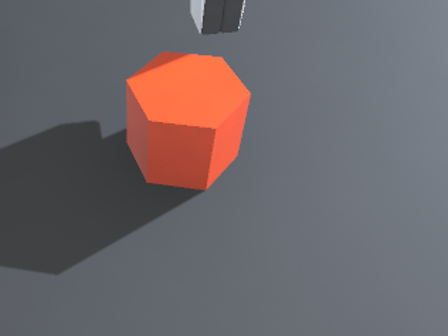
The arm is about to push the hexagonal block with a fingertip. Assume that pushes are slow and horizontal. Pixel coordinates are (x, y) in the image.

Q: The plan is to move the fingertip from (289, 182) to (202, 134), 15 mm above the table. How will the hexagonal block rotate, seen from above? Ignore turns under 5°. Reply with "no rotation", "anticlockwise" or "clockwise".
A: no rotation

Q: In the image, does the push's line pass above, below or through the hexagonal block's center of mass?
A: Through it

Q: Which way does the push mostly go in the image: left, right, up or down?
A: left
